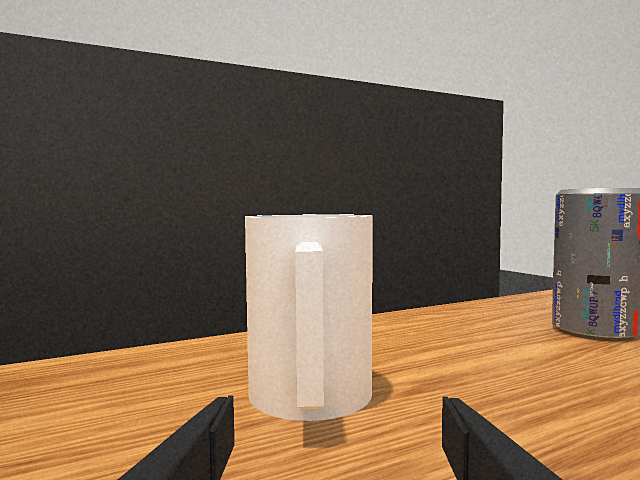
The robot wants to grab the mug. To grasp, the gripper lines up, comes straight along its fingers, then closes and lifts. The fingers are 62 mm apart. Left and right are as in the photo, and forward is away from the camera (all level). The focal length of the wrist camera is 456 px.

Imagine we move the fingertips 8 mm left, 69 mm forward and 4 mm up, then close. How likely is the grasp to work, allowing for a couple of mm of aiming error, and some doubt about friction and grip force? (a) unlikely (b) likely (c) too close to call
c
